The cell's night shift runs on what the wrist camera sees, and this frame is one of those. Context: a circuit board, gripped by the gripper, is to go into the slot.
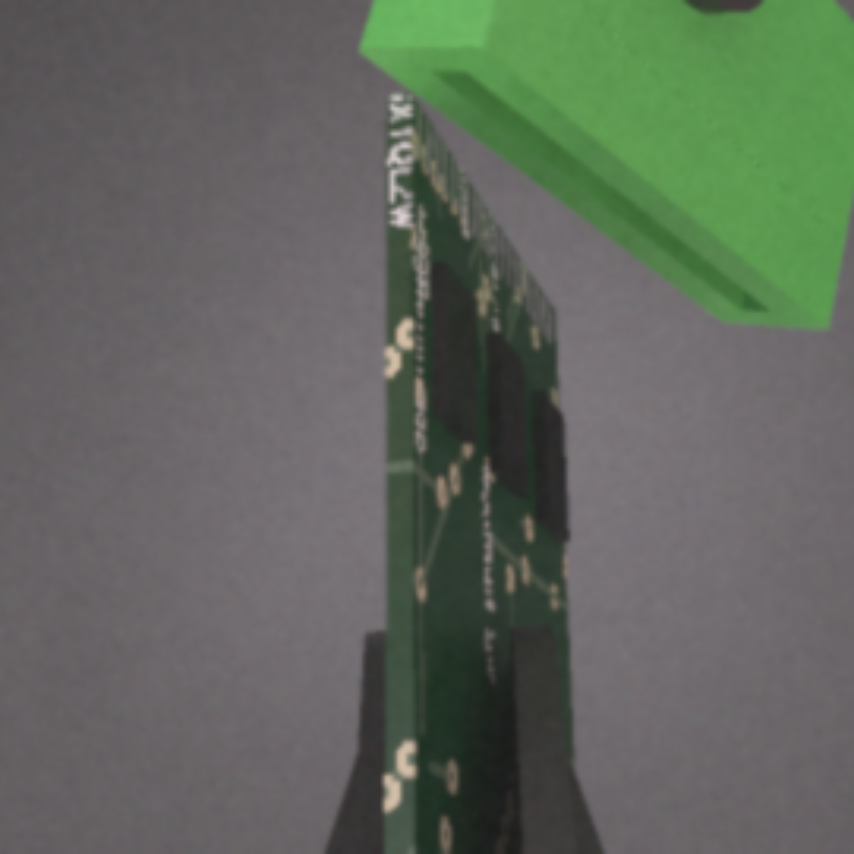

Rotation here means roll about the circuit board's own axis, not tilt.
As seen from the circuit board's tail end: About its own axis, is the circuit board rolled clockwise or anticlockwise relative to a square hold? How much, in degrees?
14.7° anticlockwise
